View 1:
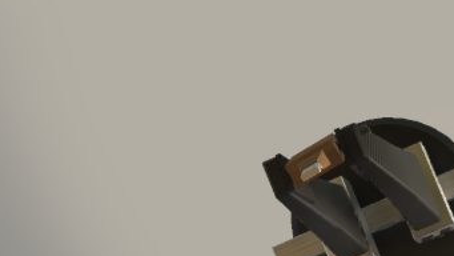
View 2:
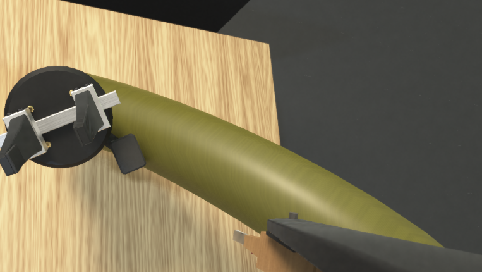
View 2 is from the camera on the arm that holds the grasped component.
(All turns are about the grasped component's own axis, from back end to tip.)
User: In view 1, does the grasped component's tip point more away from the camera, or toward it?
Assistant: Toward
